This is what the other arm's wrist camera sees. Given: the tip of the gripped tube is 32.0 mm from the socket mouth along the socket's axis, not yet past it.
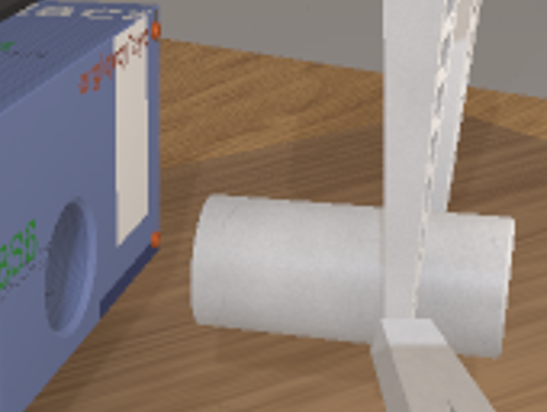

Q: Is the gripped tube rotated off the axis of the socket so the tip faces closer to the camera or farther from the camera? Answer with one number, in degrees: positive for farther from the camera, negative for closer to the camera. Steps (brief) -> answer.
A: If it were straight, the gripped tube would be seen about 76° from end-on
It's seen about 78° from end-on
Its rear end leans 78 - 76 = 2° farther from the camera, so its tip points closer to the camera
So: -2

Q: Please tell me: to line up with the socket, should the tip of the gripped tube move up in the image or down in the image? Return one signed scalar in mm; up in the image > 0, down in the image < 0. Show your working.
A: Tip at (206, 259), socket at (71, 267)
Gap along the axis ≈ 32.0 mm
Pushed straight in, it lands at (71, 243)
Its miss has a component of 24.4 px up in the image
Scale that way ≈ 4.32 px/mm
Offset = 24.4 / 4.32 = 5.6 mm
So: -5.6

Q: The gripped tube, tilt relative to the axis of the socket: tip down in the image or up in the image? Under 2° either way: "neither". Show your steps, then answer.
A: Tip at (206, 259)
50 mm back along its center line: (446, 282)
If it were straight, that would be at (445, 288)
The difference has a component of 5.9 px up in the image
At about 4.87 px/mm, that's 5.9 / 4.87 = 1.2 mm
Its rear end leans asin(1.2 / 50) = 1° that way, so its tip points down in the image
So: neither

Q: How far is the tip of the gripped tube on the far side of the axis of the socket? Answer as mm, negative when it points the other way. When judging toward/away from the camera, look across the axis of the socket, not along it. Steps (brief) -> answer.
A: Tip at (206, 259), socket at (71, 267)
Gap along the axis ≈ 32.0 mm
Pushed straight in, it lands at (71, 243)
Its miss has a component of 3.8 px closer to the camera
Scale that way ≈ 1.49 px/mm
Offset = 3.8 / 1.49 = 2.6 mm
So: -2.6
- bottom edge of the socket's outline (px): (63, 331)
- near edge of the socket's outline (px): (48, 265)
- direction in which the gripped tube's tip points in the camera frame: [-0.92, -0.10, 0.37]
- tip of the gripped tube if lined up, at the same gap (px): (206, 285)
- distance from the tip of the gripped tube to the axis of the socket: 6.2 mm
